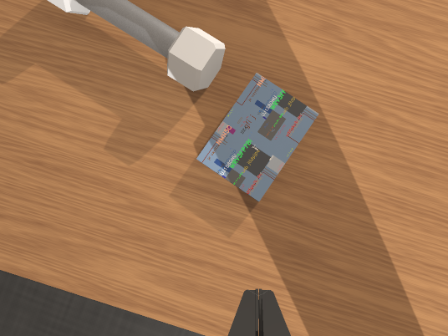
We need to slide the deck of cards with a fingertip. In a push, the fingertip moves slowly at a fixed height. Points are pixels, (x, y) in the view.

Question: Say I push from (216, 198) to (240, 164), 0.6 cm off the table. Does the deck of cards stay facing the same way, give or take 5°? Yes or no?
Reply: Yes
